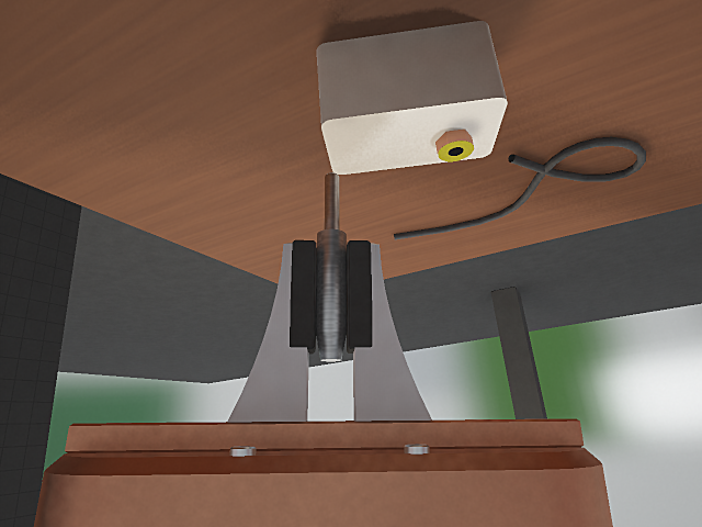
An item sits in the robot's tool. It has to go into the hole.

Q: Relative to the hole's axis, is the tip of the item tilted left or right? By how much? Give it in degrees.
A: right, 4°
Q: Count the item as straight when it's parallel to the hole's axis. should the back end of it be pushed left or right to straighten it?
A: right
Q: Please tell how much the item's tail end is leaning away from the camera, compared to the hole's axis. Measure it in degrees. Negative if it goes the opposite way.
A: 1
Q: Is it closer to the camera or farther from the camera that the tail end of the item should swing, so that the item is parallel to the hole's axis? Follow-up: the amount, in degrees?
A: closer, 1°
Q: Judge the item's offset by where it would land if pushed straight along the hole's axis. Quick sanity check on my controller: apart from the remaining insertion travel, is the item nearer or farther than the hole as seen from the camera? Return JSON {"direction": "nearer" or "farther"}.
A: {"direction": "nearer"}
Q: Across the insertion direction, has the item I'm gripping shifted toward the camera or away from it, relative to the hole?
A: It has shifted toward the camera.
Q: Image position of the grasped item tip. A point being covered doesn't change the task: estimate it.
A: (332, 174)
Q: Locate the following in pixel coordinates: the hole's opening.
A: (455, 151)
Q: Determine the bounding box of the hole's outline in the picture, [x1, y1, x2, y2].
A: [448, 146, 463, 156]
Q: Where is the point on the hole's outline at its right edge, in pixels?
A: (463, 150)
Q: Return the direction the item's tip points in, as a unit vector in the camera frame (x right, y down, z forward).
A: [-0.01, -0.95, 0.32]
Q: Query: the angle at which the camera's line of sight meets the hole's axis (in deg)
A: 58°
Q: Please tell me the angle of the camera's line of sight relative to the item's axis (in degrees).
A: 60°
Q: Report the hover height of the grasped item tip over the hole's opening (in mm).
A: 7 mm
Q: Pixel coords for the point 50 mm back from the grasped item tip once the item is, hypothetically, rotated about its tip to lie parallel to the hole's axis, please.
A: (345, 355)
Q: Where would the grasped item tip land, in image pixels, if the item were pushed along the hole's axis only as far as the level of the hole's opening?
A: (330, 153)
